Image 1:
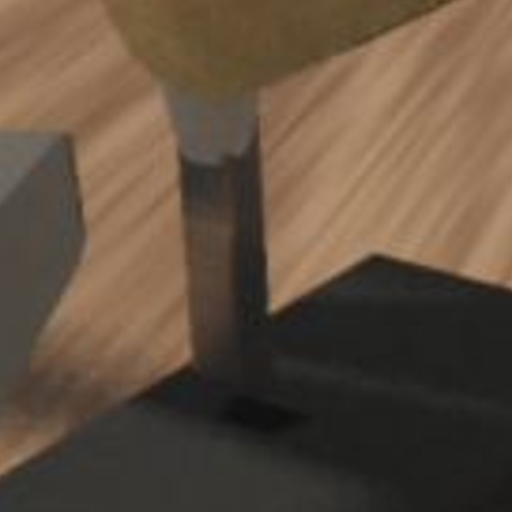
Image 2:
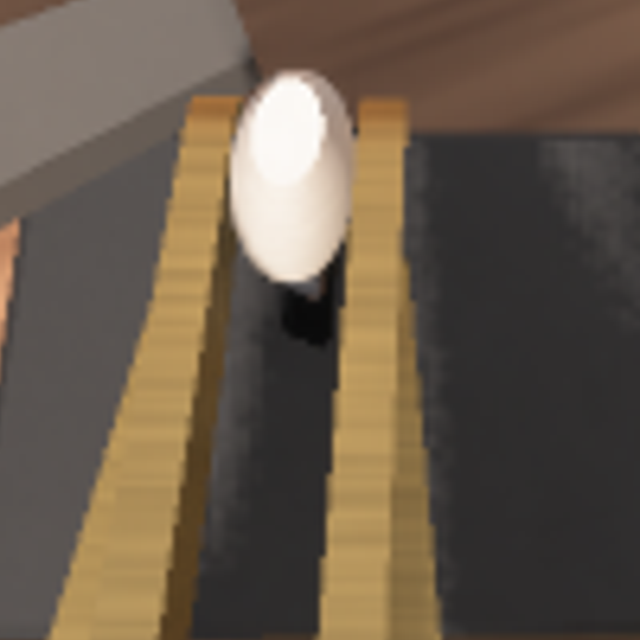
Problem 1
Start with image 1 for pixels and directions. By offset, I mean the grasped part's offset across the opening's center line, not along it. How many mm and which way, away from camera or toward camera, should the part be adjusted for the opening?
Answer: 1.0 mm toward the camera.
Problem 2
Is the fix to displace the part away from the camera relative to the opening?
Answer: No
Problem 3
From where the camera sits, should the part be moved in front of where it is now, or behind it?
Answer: in front
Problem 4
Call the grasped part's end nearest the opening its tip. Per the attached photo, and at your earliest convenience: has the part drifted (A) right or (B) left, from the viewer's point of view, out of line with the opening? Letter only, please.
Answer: B
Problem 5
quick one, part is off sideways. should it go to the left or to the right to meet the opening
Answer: to the right
